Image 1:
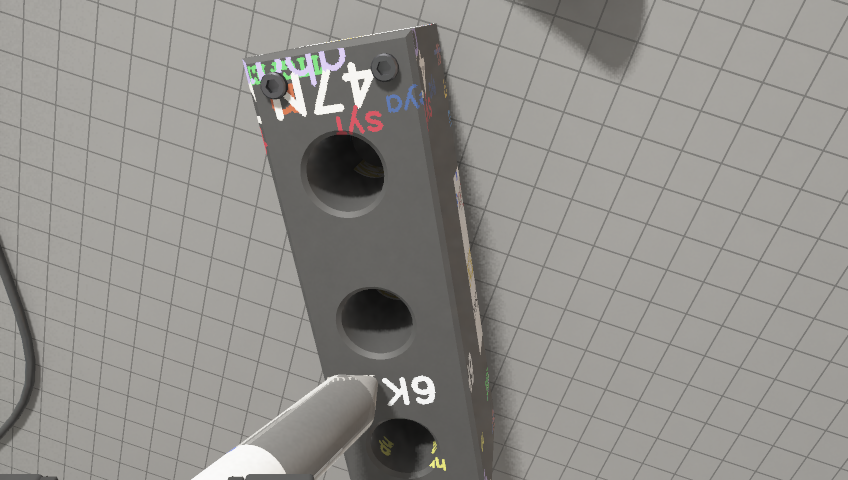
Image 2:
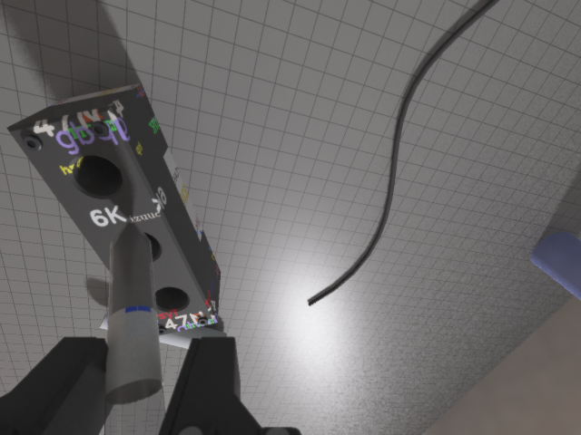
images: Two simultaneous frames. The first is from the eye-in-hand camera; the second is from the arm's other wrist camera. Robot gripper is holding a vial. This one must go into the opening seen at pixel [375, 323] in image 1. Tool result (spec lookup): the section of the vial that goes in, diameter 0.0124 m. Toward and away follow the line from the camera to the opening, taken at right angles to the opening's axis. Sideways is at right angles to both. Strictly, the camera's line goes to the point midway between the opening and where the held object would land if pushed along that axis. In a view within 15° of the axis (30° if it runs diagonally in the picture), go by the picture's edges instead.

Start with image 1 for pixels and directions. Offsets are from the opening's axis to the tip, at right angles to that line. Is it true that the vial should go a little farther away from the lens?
No
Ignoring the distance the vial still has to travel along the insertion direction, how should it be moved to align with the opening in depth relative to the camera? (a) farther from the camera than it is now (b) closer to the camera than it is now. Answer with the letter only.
b
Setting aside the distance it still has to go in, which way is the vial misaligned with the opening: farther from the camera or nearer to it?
Farther
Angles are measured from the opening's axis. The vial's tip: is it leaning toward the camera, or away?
away
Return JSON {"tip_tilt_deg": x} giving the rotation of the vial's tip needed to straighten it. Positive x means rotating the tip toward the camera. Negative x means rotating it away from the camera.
{"tip_tilt_deg": 6}
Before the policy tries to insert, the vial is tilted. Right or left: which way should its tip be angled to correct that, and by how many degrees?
Left, 16 degrees
